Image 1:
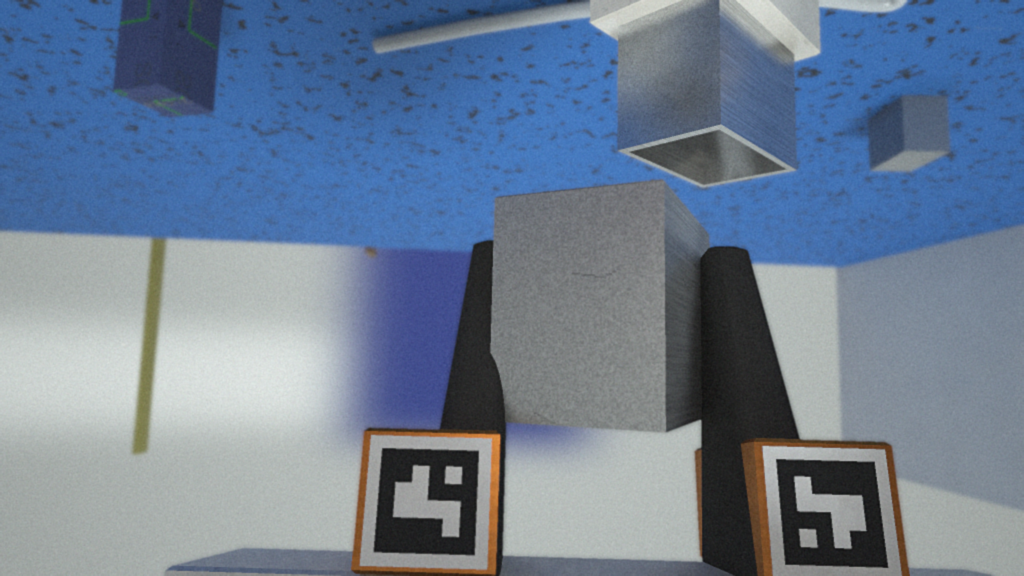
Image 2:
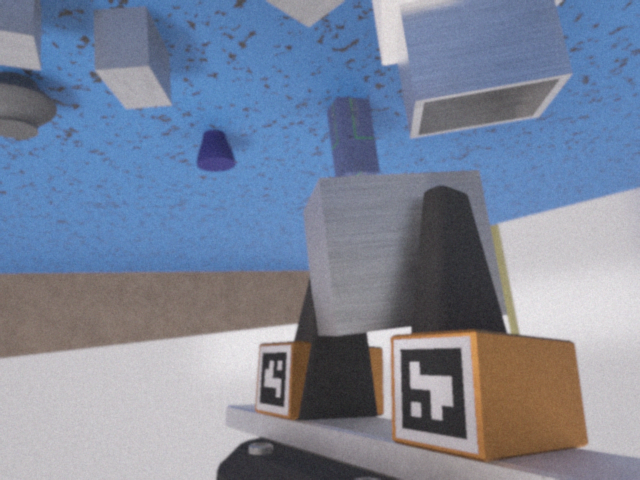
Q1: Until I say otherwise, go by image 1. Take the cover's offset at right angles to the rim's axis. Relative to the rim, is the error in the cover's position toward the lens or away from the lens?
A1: Toward the lens
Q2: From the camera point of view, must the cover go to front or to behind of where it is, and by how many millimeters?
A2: To behind, 18.6 mm
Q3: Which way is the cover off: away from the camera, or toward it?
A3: toward
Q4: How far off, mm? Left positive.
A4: 16.1 mm
